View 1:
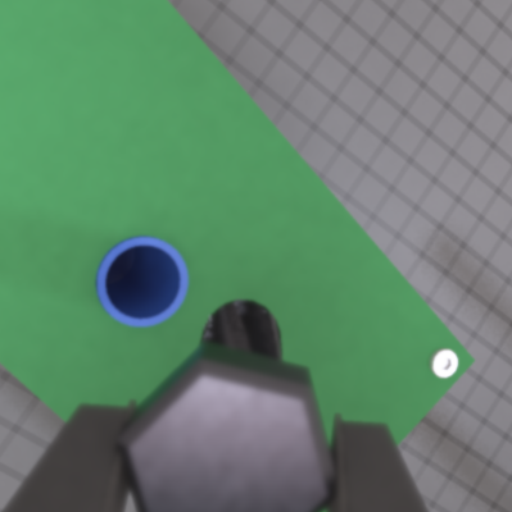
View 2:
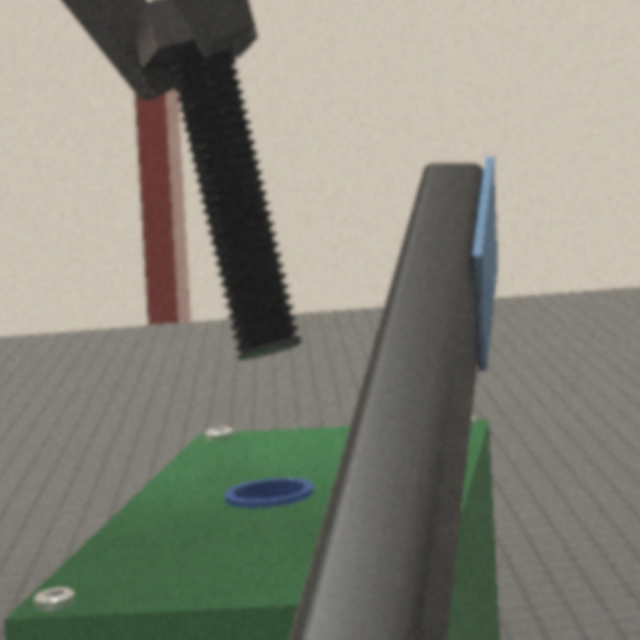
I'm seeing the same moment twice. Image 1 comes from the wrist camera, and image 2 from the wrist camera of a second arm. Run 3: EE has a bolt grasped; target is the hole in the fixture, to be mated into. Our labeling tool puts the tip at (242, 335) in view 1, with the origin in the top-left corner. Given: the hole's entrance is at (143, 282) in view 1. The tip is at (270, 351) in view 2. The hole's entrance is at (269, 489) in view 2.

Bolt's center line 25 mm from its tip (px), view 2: (238, 215)
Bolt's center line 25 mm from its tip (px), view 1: (238, 372)
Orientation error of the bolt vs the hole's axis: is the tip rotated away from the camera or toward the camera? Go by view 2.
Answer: Toward
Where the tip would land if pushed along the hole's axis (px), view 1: (196, 306)
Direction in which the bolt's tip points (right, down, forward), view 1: [-0.11, -0.10, 0.99]
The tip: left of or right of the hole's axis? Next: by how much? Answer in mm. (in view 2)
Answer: Right, 1.5 mm
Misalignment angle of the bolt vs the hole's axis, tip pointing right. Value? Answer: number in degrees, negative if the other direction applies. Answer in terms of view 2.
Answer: +10
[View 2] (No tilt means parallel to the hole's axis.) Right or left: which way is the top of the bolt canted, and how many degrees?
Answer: Left, 10 degrees
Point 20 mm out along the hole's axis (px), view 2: (263, 380)
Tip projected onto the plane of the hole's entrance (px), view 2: (278, 503)
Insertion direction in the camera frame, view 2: [0.05, 1.00, 0.04]
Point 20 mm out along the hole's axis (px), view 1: (170, 301)
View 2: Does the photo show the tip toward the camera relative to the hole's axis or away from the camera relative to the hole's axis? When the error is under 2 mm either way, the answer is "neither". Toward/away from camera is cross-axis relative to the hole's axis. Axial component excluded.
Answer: Toward
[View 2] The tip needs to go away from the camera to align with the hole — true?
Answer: Yes
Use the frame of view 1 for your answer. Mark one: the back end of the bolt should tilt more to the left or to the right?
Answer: right
